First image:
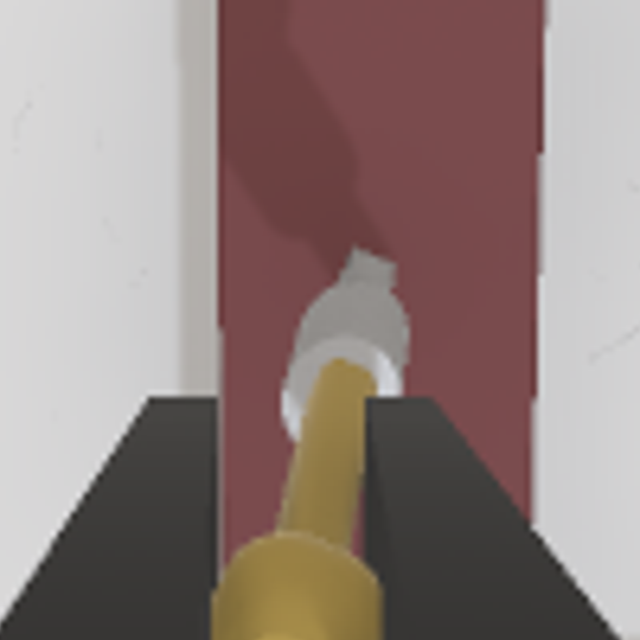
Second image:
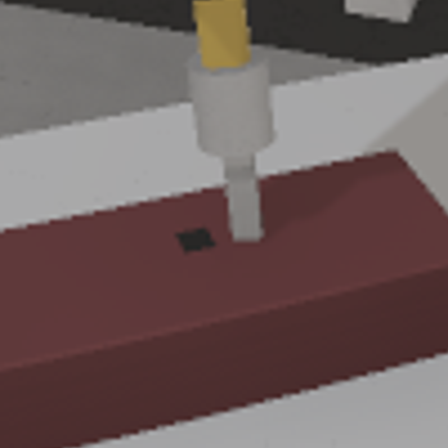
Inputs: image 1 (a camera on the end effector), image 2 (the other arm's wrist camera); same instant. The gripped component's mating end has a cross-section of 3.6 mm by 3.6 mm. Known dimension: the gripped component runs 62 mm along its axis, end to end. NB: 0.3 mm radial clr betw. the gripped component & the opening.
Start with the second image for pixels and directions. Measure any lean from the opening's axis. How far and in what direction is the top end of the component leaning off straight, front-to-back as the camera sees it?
5° away from the camera

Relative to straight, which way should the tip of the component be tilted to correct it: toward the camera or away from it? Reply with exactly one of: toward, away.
away

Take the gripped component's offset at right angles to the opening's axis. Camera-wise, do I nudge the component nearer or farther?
nearer

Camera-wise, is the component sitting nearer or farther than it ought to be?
farther

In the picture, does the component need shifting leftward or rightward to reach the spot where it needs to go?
It needs shifting leftward.

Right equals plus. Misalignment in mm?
6.5 mm

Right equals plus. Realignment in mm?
-6.5 mm

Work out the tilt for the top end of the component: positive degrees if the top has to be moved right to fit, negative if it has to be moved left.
+7°

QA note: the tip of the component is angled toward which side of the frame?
Right
